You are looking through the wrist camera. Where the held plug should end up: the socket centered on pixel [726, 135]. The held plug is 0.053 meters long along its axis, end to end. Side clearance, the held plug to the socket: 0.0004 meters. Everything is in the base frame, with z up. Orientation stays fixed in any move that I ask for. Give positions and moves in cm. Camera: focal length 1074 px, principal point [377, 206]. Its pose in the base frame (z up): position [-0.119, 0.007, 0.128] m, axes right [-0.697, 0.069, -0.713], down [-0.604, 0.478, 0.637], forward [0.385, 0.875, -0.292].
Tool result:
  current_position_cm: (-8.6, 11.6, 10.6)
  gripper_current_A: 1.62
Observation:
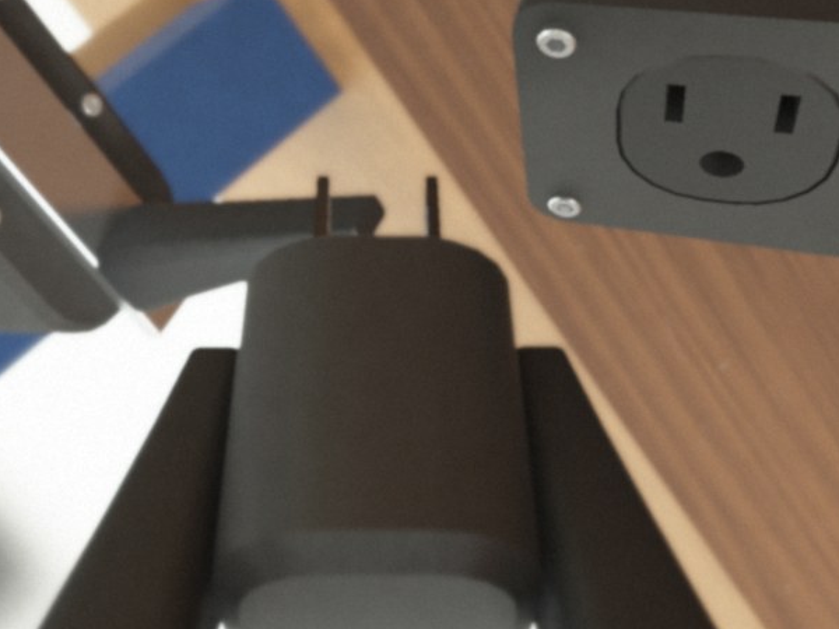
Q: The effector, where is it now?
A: (-8.6, 11.6, 10.6)
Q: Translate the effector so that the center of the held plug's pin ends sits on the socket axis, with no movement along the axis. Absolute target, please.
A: (-11.9, 11.2, 8.6)
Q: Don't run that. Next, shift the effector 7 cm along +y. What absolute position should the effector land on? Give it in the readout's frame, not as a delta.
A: (-8.6, 18.6, 10.6)
